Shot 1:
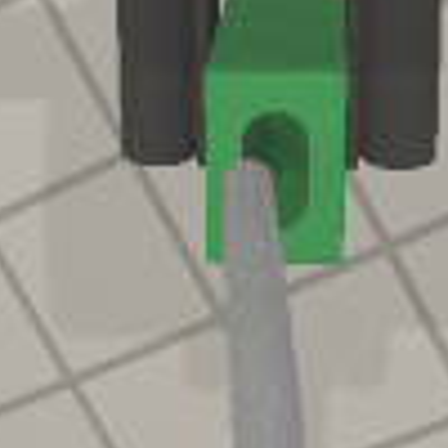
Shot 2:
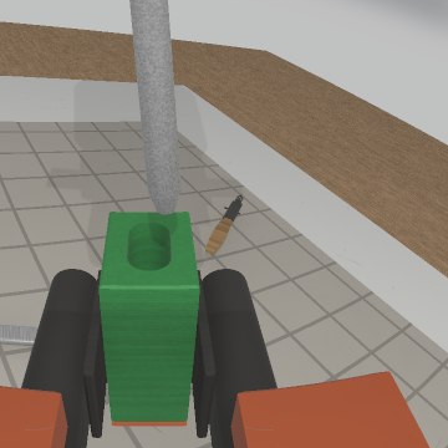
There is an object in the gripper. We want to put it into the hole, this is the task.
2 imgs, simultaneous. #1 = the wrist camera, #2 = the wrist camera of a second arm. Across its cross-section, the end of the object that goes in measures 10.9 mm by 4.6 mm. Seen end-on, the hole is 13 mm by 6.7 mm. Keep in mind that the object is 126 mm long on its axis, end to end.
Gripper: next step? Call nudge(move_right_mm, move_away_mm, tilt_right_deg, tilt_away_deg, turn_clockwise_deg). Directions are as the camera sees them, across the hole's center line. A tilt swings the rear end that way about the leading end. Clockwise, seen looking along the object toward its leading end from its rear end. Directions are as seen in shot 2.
nudge(-2.4, -0.1, 5, 0, 0)
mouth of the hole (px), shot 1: (275, 172)
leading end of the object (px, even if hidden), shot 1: (246, 199)
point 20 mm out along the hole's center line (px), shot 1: (266, 246)
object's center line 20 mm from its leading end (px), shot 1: (253, 280)
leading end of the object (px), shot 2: (165, 202)
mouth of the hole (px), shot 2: (149, 244)
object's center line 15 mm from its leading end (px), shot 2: (158, 108)
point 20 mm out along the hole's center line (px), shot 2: (149, 127)
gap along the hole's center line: 7.8 mm
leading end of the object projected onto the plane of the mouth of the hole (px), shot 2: (164, 244)
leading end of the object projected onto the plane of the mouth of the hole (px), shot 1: (250, 172)
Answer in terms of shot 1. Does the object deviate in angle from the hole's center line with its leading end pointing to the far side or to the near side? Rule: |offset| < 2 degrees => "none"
none
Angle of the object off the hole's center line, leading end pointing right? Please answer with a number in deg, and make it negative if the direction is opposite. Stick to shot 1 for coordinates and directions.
-4.7
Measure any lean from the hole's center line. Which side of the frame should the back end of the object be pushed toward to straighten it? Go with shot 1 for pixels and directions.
Left
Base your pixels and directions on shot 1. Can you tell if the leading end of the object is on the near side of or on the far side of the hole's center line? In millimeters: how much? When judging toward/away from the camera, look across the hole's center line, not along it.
far side, 0.3 mm
